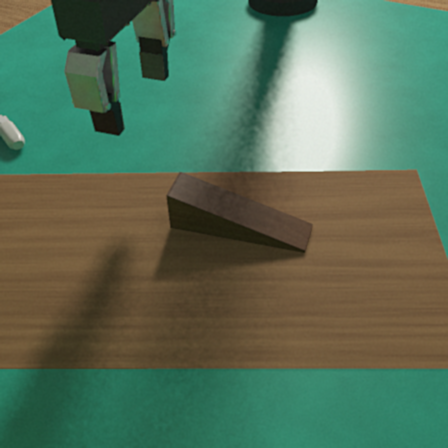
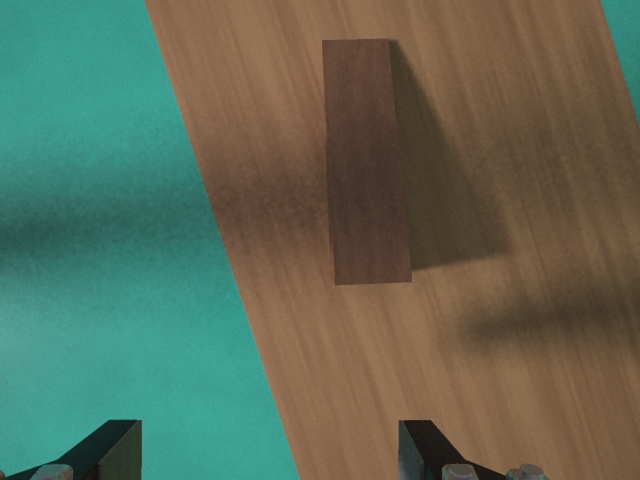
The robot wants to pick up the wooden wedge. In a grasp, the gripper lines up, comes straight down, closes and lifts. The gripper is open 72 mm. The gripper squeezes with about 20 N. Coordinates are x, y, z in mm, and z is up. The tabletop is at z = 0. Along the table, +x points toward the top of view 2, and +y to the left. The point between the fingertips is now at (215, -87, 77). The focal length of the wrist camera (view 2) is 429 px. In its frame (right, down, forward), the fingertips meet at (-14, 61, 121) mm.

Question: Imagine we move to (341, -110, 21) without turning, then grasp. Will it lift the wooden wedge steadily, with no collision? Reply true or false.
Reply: false
